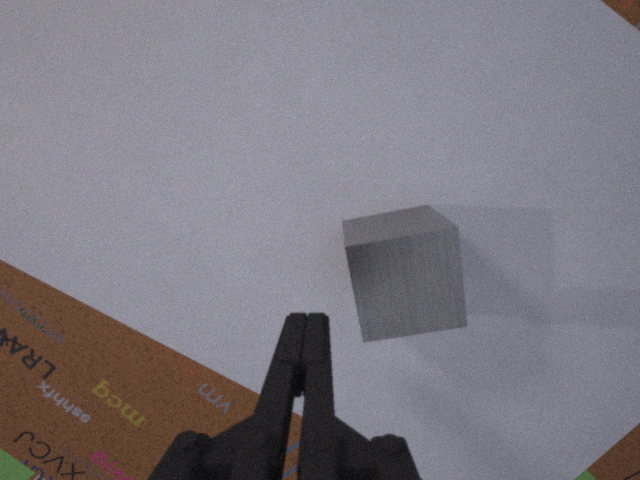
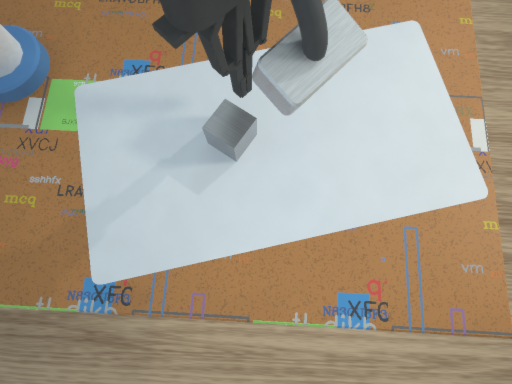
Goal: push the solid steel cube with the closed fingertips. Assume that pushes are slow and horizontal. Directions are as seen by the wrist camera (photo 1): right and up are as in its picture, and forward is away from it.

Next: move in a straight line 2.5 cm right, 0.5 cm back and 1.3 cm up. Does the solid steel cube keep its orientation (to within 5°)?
Yes

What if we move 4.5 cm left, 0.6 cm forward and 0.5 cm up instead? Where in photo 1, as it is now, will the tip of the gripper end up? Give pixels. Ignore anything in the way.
[198, 311]

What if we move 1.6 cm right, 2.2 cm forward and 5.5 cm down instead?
[344, 437]
